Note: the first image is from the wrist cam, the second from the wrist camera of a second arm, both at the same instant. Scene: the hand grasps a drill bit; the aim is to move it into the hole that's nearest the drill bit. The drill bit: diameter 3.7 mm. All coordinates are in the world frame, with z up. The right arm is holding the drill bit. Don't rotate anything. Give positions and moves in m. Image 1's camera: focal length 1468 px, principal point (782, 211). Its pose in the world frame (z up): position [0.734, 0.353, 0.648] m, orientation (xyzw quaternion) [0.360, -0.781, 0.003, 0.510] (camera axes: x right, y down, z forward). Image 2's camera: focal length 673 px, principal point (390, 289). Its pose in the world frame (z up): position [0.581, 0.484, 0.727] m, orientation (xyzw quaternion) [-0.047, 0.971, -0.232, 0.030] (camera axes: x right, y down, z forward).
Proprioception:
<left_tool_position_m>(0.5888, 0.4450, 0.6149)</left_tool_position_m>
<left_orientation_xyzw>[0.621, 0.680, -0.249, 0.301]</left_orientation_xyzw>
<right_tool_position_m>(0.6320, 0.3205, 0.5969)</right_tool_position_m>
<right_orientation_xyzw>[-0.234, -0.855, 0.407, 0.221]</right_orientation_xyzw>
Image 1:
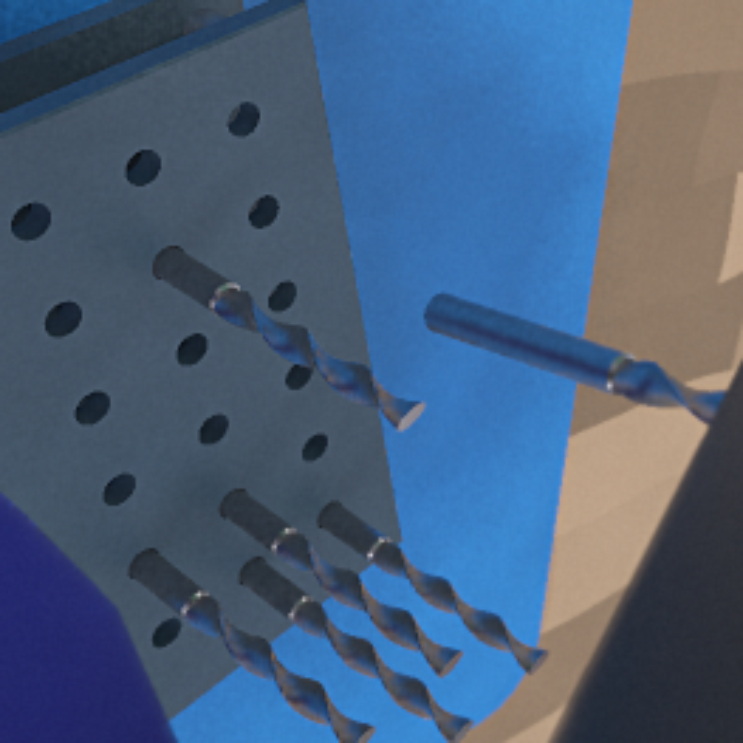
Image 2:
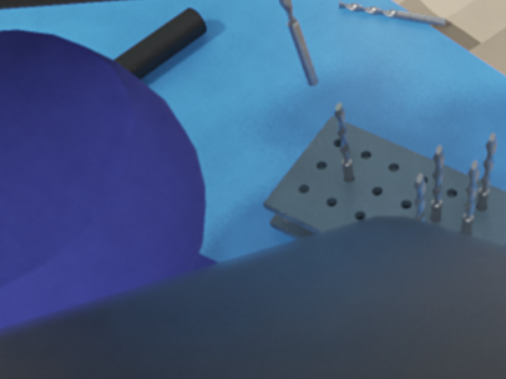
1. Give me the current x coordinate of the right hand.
0.6320
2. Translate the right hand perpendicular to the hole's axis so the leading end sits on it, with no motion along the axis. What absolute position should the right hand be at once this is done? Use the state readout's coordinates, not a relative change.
(0.6341, 0.3234, 0.5969)
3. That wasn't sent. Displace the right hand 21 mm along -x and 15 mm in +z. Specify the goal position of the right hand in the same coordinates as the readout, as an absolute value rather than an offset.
(0.6110, 0.3205, 0.6119)
